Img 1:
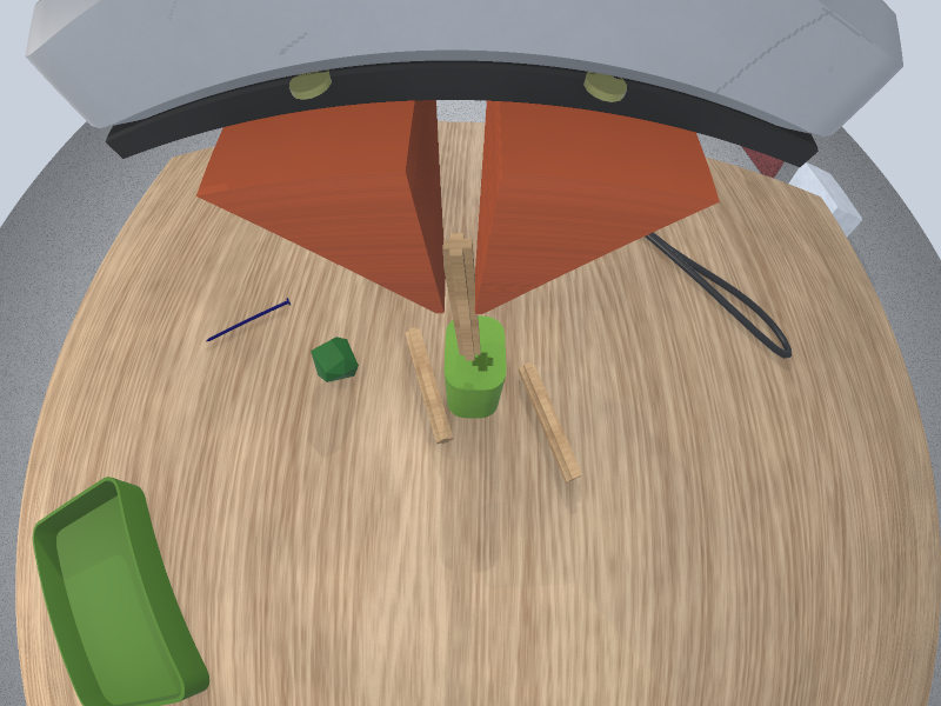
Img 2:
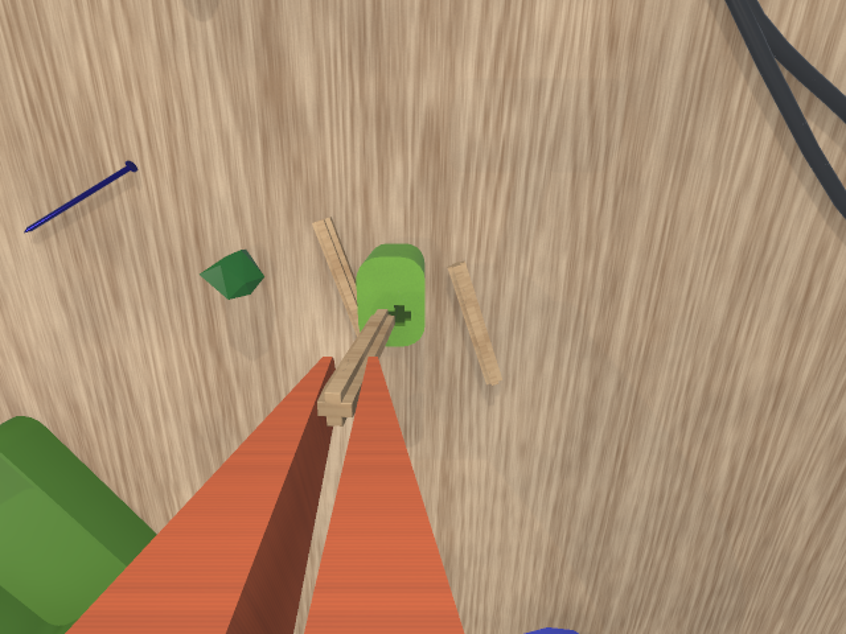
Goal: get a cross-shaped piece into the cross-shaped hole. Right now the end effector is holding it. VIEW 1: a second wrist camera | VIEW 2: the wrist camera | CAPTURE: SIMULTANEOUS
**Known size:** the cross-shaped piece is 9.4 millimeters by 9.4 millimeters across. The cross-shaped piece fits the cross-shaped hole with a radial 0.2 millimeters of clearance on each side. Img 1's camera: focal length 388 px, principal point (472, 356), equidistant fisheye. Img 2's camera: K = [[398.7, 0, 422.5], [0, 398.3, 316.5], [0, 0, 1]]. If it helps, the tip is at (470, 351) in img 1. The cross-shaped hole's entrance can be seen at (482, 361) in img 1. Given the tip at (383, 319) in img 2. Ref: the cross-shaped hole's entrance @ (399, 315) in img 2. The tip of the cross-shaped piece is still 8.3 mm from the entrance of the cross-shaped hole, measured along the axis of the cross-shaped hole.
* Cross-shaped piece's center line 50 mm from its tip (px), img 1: (461, 283)
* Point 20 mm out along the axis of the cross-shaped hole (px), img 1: (485, 340)
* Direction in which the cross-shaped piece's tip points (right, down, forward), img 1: [0.05, 0.45, 0.89]
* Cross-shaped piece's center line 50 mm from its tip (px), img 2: (353, 373)
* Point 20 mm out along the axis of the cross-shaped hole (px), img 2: (396, 331)
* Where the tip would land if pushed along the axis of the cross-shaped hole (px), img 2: (385, 313)
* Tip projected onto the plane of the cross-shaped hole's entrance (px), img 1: (469, 359)
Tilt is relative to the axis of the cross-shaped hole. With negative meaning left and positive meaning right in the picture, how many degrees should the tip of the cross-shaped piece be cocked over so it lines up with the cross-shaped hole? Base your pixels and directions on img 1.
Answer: -5°
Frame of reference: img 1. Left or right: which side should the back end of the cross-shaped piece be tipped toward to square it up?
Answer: Right
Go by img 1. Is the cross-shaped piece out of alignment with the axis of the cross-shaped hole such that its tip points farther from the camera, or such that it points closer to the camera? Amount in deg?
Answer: 0°
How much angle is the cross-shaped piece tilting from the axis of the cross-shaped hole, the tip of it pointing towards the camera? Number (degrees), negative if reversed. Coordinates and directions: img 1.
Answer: 0
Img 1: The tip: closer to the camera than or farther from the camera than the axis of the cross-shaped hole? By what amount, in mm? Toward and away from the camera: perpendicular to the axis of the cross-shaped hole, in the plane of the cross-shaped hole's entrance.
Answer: Farther, 0.5 mm
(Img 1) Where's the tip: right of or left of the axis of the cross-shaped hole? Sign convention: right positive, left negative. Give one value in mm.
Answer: -6.3
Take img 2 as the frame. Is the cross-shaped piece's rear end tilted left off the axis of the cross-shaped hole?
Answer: Yes
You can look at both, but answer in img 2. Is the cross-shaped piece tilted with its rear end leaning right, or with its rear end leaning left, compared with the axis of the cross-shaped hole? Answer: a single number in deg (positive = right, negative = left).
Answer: -5
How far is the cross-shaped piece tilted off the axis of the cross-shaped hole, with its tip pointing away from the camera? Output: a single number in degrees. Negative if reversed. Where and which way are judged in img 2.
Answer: -1
